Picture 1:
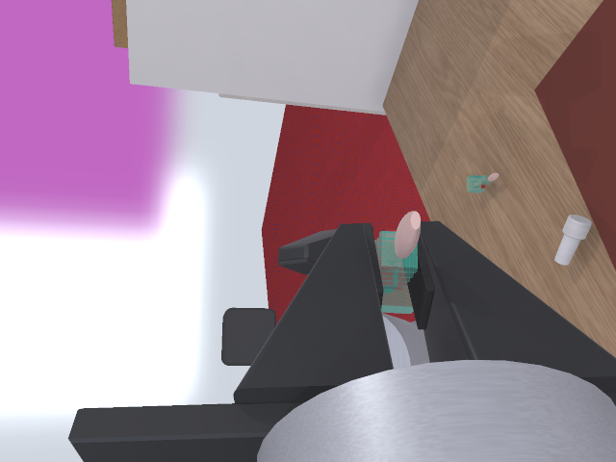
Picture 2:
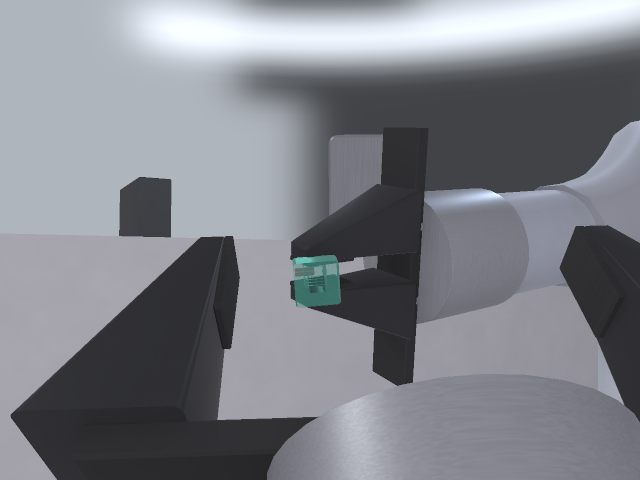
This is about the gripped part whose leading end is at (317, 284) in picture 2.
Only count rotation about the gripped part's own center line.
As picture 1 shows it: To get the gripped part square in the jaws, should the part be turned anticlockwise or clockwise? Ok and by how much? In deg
anticlockwise, 5.2°

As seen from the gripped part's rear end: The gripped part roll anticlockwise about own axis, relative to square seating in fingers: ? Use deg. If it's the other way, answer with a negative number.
-5.2

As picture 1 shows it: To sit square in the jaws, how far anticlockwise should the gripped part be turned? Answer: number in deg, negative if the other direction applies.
+5.2
